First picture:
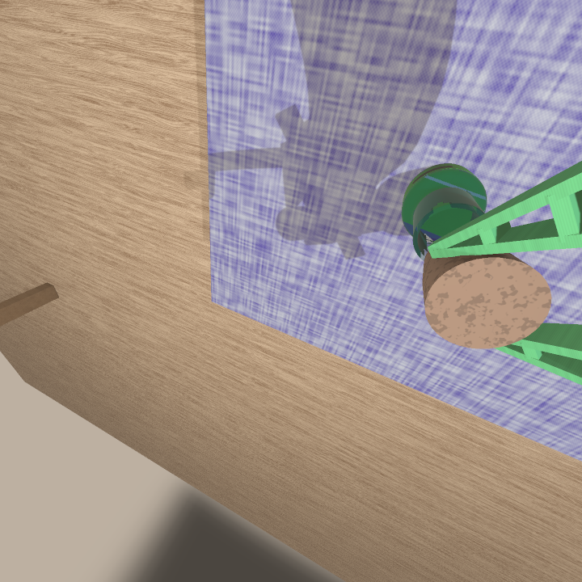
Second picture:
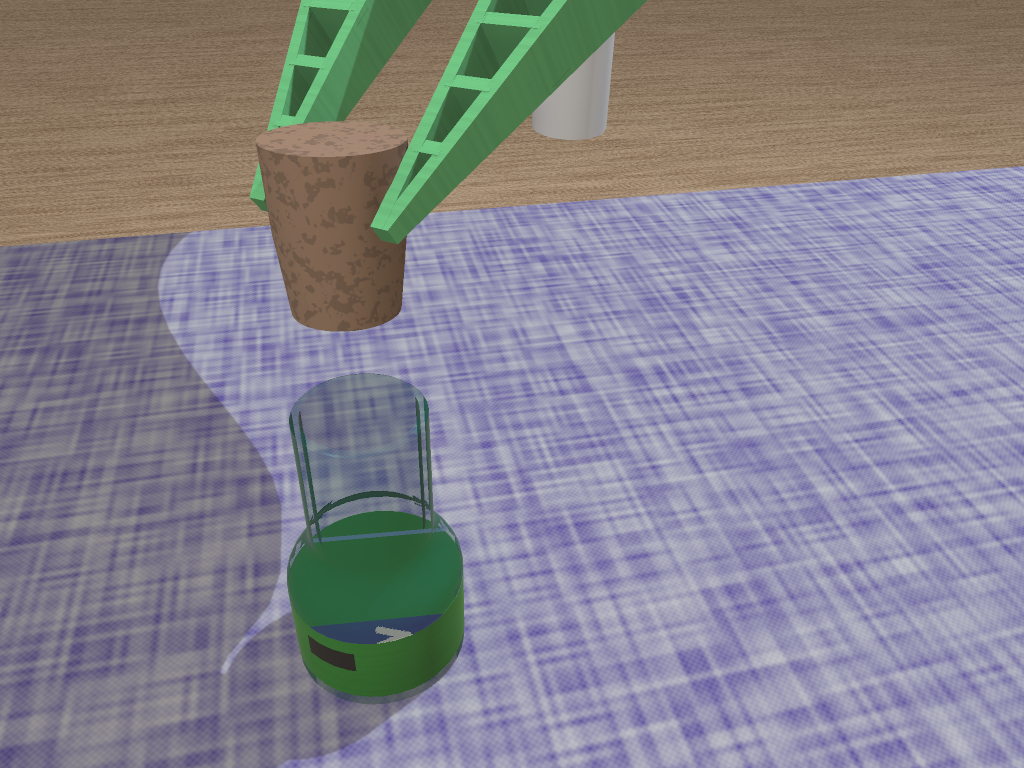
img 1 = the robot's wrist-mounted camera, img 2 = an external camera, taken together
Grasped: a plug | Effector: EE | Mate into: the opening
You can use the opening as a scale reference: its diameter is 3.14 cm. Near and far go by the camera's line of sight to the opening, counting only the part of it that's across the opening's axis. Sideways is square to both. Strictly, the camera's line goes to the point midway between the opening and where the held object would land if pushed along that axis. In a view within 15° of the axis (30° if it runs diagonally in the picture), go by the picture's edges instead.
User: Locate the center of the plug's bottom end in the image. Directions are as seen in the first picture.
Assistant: (456, 262)
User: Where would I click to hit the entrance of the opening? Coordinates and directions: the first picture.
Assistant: (449, 237)
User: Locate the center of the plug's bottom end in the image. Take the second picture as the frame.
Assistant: (347, 308)
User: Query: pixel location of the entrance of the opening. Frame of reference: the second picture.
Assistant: (359, 412)
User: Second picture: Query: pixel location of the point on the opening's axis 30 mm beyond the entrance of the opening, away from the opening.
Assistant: (348, 313)
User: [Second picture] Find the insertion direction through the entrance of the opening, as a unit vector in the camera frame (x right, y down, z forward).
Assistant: [-0.02, 0.81, 0.58]
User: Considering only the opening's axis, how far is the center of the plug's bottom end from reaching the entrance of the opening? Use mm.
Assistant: 32 mm
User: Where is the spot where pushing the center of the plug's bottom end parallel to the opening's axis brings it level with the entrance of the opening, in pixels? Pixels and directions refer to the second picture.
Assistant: (358, 412)
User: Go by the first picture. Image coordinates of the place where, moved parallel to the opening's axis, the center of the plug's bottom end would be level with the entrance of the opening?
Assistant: (449, 238)
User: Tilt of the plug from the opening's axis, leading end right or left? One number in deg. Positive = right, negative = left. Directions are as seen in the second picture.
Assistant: -1.2
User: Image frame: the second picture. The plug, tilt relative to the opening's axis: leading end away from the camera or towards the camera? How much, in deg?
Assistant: 6.1 degrees towards
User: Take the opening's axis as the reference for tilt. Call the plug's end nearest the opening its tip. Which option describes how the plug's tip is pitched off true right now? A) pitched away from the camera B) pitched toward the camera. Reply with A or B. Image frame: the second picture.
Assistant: B
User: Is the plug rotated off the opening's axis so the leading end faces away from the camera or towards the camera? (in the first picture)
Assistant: Away
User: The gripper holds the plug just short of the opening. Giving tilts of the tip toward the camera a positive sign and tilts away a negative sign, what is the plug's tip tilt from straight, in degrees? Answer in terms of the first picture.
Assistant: -3.8°
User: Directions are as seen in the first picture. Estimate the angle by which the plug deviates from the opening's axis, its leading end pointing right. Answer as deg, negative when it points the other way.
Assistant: -4.9
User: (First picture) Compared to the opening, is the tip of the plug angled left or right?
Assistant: Left.
